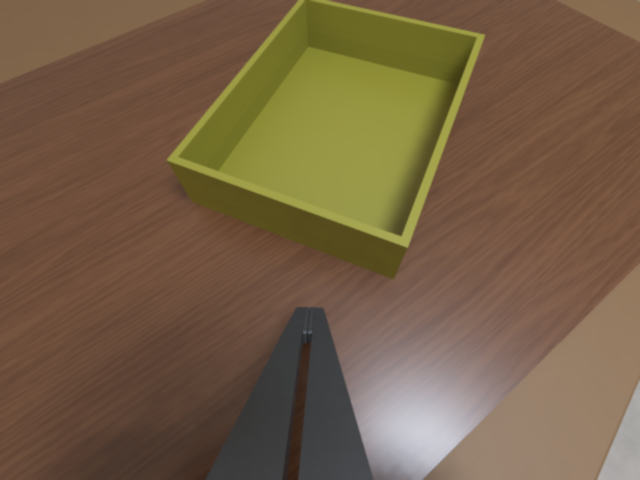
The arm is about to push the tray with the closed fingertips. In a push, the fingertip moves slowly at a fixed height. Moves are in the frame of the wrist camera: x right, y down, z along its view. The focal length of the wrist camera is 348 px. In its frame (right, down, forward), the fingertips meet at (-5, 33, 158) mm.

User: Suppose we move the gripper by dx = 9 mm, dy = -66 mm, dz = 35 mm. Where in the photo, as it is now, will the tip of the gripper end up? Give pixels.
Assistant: (327, 179)

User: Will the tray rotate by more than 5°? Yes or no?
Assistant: No
